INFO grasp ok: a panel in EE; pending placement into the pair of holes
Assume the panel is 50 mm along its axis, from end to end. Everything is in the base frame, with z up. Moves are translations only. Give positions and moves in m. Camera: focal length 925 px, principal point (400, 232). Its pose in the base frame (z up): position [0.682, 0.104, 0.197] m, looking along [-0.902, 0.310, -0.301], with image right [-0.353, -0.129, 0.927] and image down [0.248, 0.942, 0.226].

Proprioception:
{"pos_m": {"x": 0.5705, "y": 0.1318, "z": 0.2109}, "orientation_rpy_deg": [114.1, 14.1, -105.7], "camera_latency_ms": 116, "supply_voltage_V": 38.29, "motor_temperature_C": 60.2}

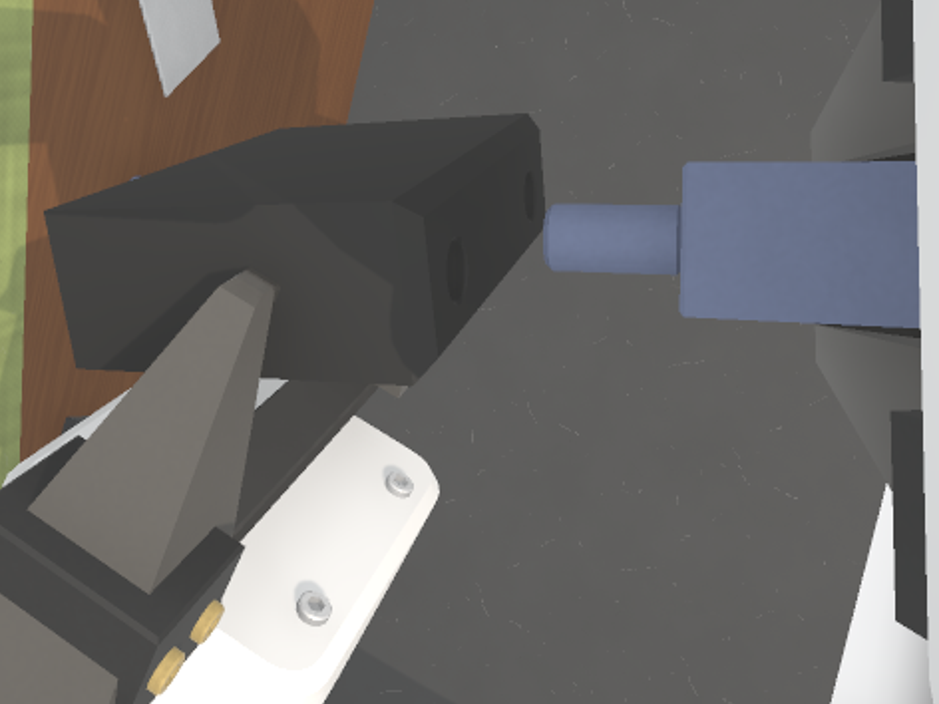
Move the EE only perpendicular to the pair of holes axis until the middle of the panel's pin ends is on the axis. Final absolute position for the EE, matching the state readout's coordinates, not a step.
{"x": 0.5640, "y": 0.1319, "z": 0.2109}

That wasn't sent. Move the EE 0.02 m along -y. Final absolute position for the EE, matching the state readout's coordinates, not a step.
{"x": 0.5705, "y": 0.1118, "z": 0.2109}
